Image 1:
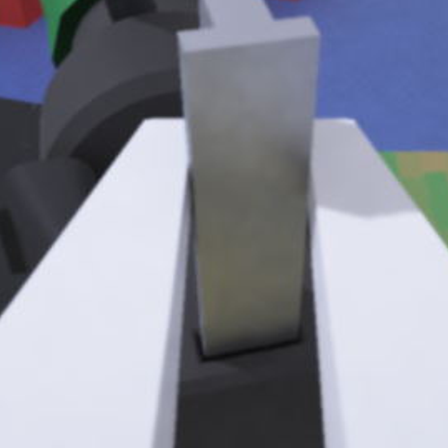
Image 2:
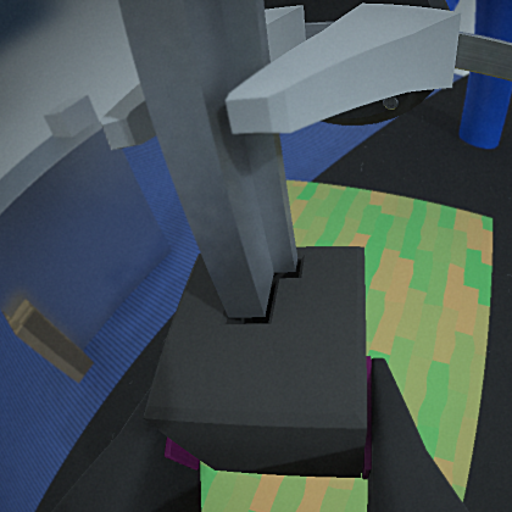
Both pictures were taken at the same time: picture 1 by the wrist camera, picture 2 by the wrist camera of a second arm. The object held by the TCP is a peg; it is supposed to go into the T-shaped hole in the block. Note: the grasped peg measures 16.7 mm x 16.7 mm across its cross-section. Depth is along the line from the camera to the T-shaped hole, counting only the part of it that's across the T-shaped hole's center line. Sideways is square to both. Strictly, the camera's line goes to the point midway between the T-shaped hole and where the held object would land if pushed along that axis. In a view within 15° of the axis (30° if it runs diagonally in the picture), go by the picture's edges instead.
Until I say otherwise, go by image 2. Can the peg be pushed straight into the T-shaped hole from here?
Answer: Yes. It's lined up and straight, so slide it straight in.
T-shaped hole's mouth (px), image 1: (241, 309)
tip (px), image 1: (241, 310)
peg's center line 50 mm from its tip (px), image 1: (239, 88)
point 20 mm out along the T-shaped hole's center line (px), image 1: (240, 236)
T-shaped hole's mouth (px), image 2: (253, 286)
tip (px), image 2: (254, 285)
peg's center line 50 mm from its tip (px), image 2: (188, 33)
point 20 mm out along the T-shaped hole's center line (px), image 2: (230, 208)
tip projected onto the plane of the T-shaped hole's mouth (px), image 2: (254, 286)
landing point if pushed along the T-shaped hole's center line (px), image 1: (241, 310)
